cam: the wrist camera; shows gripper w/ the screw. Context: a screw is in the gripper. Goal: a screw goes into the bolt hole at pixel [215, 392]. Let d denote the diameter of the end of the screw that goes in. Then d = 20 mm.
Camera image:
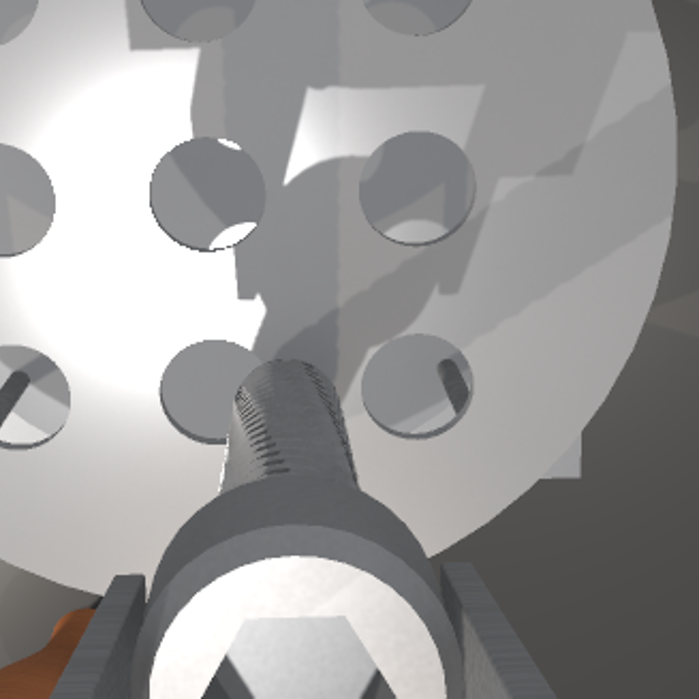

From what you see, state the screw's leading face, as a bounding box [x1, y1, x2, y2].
[237, 361, 335, 457]
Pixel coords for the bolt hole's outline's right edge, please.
[271, 396]
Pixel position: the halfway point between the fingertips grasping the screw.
[294, 624]
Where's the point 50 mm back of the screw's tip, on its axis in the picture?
[291, 532]
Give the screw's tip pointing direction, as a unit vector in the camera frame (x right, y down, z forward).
[0.00, -0.07, 1.00]
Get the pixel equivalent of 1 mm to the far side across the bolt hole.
5.0
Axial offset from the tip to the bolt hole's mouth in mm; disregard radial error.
4.4 mm
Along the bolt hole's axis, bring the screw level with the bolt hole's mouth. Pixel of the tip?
[286, 399]
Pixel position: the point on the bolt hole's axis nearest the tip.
[214, 402]
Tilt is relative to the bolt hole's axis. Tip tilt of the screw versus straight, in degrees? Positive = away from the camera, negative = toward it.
+7°
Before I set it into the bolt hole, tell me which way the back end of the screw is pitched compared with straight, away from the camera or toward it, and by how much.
Toward the camera by 7°
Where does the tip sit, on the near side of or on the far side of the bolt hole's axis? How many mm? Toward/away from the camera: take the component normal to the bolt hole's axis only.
far side, 0.5 mm
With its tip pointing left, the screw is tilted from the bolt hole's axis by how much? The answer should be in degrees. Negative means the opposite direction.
0
